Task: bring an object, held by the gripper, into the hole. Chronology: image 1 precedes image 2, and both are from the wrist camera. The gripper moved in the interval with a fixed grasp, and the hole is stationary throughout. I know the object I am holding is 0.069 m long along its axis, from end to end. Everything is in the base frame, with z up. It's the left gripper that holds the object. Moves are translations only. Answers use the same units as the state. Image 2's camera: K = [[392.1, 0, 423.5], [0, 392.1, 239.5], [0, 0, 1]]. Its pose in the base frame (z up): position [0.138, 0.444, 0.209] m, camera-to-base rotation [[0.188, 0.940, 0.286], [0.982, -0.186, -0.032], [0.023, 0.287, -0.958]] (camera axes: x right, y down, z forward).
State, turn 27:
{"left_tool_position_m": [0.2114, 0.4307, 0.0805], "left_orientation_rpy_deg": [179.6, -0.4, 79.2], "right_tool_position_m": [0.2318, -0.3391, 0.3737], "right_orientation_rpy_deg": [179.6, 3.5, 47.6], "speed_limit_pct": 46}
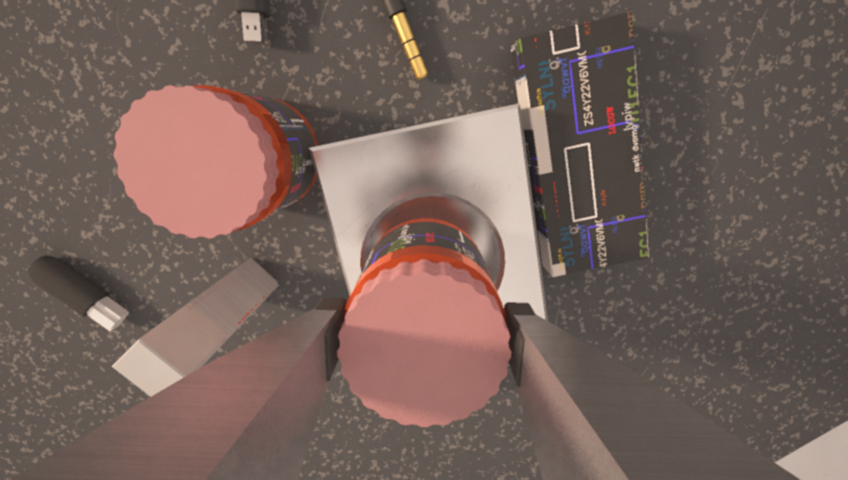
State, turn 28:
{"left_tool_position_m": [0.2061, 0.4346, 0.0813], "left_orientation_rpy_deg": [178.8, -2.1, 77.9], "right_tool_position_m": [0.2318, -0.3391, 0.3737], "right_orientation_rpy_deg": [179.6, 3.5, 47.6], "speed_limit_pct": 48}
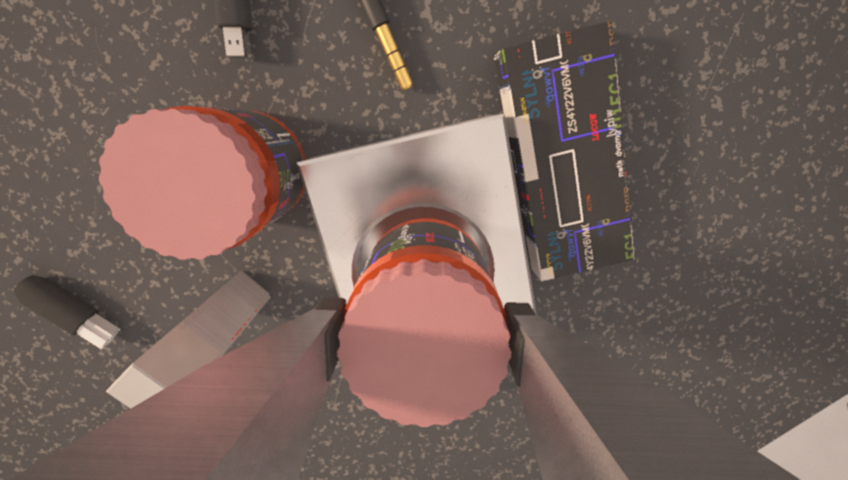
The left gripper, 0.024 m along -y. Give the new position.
[0.2061, 0.4106, 0.0813]
